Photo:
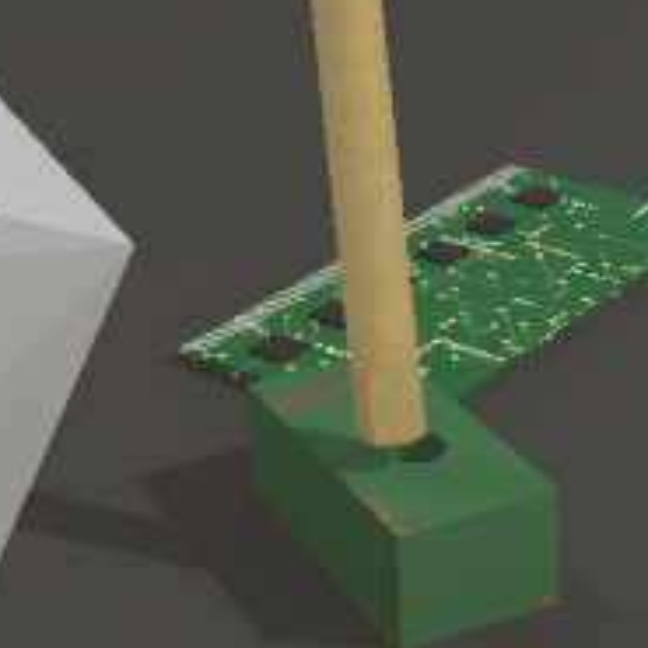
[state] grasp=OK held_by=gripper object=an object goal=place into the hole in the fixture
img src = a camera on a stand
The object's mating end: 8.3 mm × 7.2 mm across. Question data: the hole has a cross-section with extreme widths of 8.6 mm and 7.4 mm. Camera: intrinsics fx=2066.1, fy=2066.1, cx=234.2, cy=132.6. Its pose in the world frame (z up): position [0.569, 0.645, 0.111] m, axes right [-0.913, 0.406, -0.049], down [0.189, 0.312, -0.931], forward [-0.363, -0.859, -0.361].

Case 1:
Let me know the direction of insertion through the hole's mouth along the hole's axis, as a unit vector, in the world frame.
[0.00, 0.00, -1.00]

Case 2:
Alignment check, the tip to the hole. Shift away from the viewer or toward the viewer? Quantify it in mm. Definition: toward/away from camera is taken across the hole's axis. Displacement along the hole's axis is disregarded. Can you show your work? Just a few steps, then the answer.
Tip at (392, 439), hole at (415, 446)
Gap along the axis ≈ 3.1 mm
Pushed straight in, it lands at (393, 461)
Its miss has a component of 14.7 px toward the viewer
Scale that way ≈ 4.12 px/mm
Offset = 14.7 / 4.12 = 3.6 mm
=> away, 3.6 mm

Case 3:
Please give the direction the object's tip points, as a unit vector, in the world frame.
[0.05, 0.27, -0.96]

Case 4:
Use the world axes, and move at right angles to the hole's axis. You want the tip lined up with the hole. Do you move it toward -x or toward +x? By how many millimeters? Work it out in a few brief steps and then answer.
Move to the right ≈ 2.8 mm, along [-0.89, 0.46, 0.00]
Move away from the viewer ≈ 3.6 mm, along [-0.46, -0.89, 0.00]
x: 2.8 × -0.89 + 3.6 × -0.46 = -4.1 mm
=> -x, 4.1 mm

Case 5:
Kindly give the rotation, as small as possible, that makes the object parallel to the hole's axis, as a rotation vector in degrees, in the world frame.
[-15, 3, 0]

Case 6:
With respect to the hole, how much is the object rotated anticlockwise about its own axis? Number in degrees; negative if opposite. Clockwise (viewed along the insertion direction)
2

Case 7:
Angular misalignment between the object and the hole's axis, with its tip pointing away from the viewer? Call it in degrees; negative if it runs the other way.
-15

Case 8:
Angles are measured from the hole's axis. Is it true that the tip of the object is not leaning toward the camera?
No

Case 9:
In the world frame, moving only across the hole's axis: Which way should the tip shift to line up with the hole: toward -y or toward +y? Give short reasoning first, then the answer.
Move to the right ≈ 2.8 mm, along [-0.89, 0.46, 0.00]
Move away from the viewer ≈ 3.6 mm, along [-0.46, -0.89, 0.00]
y: 2.8 × 0.46 + 3.6 × -0.89 = -1.9 mm
=> -y

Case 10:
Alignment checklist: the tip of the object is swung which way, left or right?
right

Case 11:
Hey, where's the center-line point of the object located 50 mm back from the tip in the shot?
(349, 32)

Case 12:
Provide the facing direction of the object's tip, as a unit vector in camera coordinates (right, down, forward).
[0.11, 0.99, 0.10]

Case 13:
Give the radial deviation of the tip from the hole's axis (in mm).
4.5 mm
